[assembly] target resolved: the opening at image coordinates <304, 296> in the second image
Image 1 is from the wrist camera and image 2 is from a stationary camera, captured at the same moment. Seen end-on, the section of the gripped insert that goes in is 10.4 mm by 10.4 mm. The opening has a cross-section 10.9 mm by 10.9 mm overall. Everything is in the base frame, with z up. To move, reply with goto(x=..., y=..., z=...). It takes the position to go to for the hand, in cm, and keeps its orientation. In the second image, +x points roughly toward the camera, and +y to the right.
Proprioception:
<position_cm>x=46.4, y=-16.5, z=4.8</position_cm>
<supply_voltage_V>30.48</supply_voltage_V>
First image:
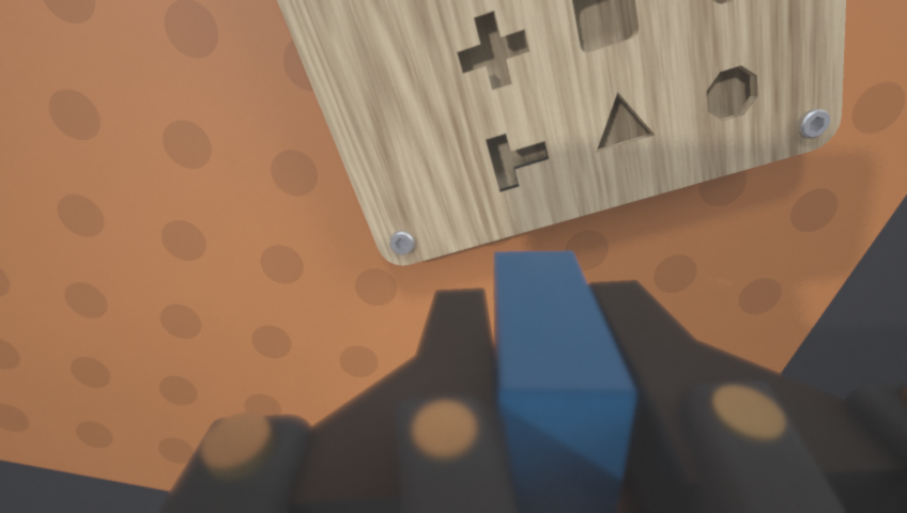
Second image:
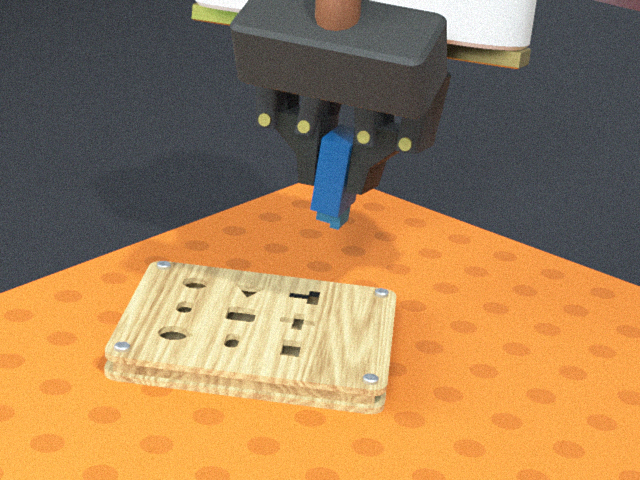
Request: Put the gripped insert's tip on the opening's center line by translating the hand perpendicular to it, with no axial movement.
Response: goto(x=47.9, y=-17.2, z=4.8)
